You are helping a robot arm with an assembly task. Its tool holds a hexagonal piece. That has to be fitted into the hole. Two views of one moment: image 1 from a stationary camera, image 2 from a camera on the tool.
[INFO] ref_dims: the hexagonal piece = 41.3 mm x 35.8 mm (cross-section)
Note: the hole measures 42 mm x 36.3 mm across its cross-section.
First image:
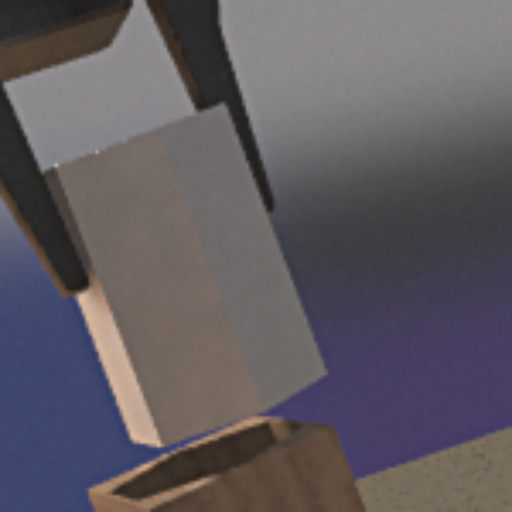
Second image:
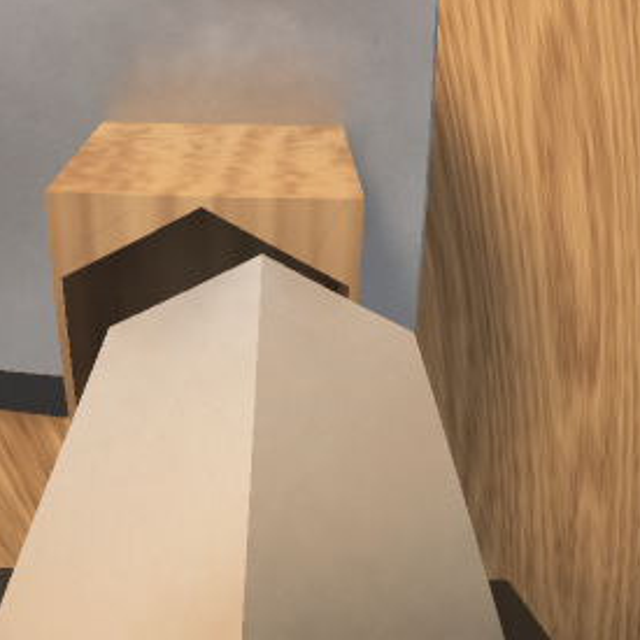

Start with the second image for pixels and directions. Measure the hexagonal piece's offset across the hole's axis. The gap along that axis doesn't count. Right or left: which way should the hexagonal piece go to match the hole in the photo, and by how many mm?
Left, 7.6 mm
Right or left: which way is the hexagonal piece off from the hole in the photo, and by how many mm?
Right, 7.6 mm
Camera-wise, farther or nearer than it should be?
Farther
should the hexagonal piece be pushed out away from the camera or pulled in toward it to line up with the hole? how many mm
pulled in toward the camera, 1.5 mm
